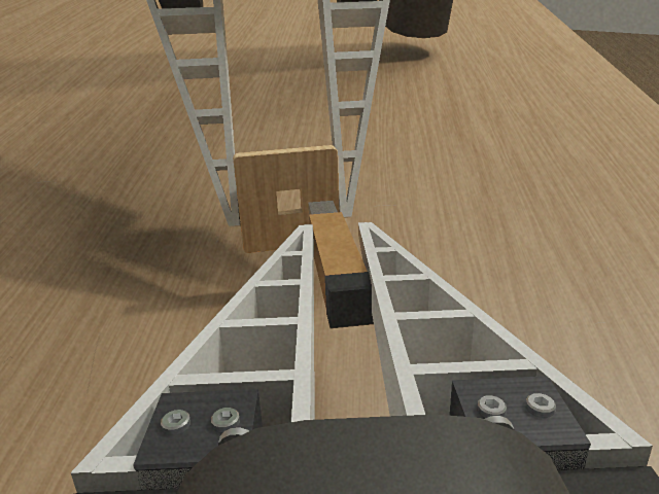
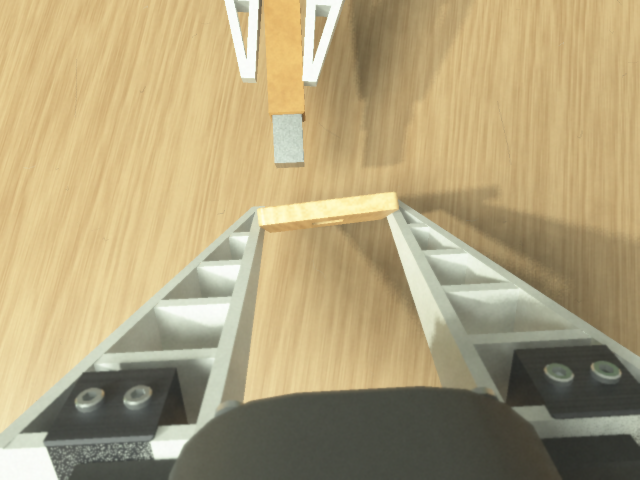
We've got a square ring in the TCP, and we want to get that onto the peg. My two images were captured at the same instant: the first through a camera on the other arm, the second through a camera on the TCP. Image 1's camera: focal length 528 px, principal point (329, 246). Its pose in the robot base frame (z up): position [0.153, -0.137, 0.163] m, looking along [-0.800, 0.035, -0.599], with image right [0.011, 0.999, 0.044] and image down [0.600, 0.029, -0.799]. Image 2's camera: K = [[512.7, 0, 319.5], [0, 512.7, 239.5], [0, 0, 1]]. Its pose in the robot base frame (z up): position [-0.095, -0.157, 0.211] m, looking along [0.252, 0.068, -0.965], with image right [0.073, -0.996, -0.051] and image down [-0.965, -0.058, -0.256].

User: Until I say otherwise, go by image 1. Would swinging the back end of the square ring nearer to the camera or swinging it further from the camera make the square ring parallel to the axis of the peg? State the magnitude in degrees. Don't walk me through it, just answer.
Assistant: 1 degree further
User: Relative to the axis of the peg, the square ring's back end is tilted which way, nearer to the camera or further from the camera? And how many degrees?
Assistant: 1 degree nearer
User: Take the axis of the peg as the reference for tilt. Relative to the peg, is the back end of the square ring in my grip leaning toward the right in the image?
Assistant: No
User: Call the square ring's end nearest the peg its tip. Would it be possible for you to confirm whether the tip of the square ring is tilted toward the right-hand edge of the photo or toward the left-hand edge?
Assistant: It is tilted toward the right-hand edge.
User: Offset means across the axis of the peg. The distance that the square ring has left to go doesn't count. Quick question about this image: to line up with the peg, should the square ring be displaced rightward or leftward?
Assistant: It should be displaced rightward.
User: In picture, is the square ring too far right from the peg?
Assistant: No
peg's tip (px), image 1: (321, 213)
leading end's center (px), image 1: (289, 202)
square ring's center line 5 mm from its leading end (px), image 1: (288, 198)
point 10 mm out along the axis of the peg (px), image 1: (318, 204)
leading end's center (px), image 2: (325, 206)
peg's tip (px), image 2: (289, 165)
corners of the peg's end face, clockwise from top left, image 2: (274, 163), (303, 161), (304, 167), (276, 168)
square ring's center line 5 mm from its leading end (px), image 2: (327, 221)
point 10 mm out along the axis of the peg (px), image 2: (291, 193)
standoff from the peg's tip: 15 mm
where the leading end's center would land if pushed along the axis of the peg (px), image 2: (323, 163)
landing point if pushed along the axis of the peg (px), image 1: (292, 214)
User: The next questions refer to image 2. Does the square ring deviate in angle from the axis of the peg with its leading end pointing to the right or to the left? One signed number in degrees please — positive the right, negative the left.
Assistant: -4
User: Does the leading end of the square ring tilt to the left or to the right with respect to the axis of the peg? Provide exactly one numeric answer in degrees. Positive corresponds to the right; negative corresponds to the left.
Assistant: -4
